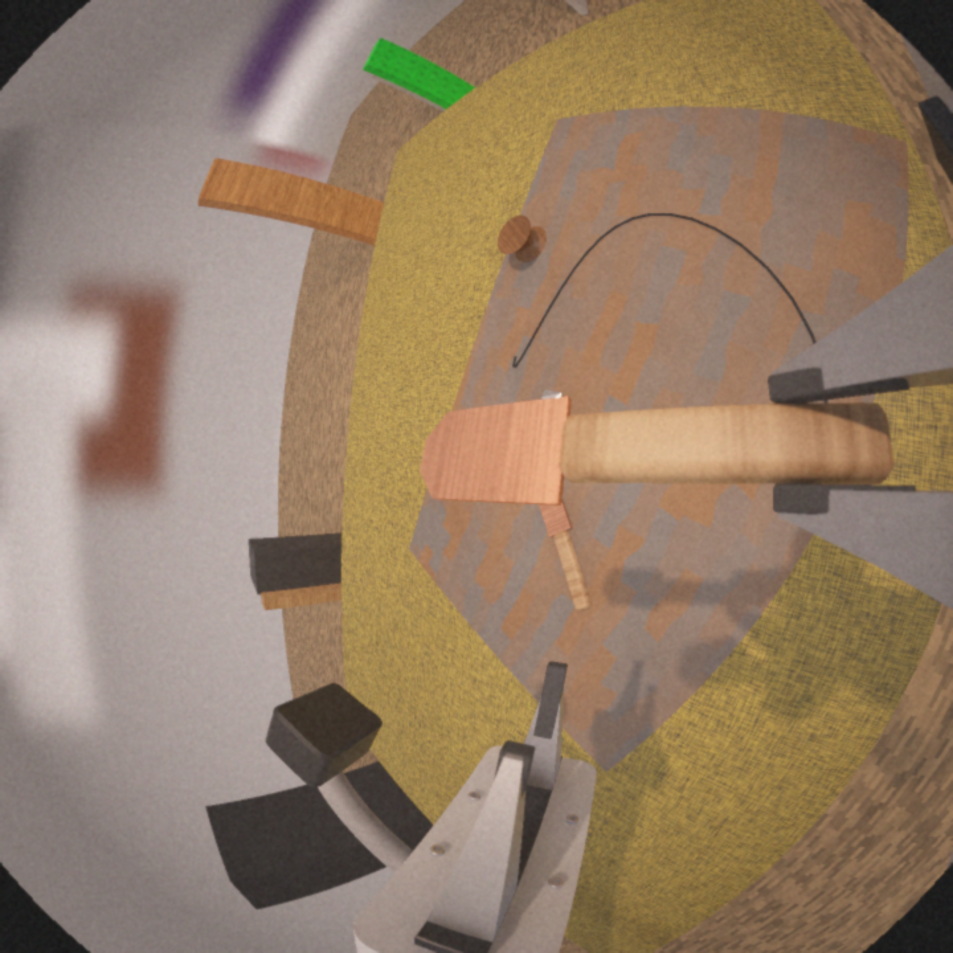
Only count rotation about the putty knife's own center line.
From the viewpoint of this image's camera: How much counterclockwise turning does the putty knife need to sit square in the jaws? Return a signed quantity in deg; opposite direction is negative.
+15
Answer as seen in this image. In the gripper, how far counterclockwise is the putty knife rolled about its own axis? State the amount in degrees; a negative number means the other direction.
-15
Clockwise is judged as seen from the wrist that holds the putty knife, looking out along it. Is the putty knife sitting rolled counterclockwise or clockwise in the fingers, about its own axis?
Clockwise
